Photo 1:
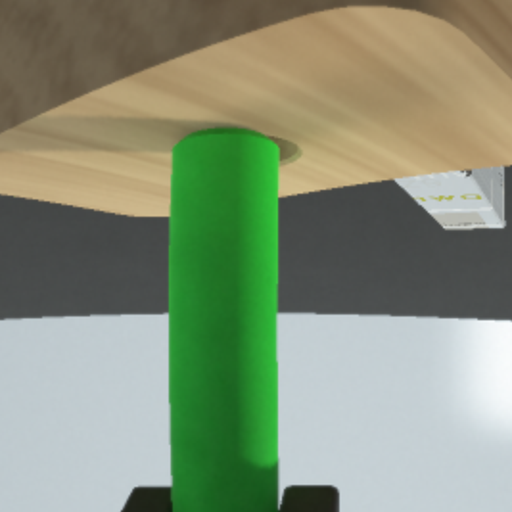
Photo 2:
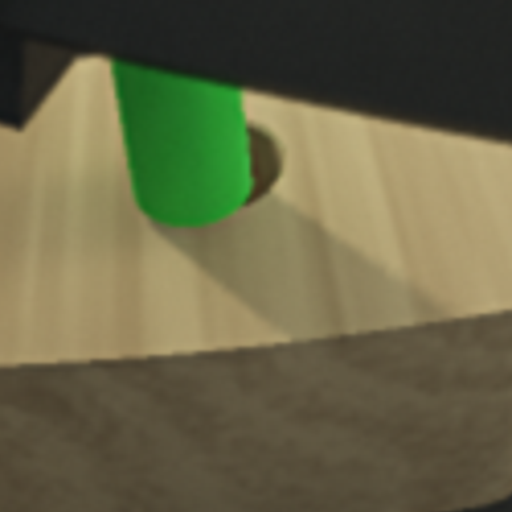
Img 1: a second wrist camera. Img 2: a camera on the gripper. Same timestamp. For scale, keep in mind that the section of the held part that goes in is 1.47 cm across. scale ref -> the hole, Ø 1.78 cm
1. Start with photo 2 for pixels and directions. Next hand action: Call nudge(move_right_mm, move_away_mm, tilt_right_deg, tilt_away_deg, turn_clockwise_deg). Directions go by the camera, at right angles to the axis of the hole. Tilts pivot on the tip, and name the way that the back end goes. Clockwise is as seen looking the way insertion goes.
nudge(3.1, 5.7, 0, 0, 0)
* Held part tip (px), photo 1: [225, 141]
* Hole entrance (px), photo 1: [236, 153]
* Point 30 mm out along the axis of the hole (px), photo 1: [234, 356]
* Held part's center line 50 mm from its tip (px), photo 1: [225, 503]
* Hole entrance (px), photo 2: [213, 161]
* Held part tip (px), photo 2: [192, 193]
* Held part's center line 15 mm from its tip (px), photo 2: [179, 98]
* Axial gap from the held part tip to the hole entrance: 0.1 mm
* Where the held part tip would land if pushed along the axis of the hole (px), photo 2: [192, 194]
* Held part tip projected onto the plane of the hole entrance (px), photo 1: [225, 140]
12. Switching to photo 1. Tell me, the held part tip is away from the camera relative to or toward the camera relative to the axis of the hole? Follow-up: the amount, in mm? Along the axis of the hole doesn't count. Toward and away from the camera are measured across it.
Toward, 6.3 mm
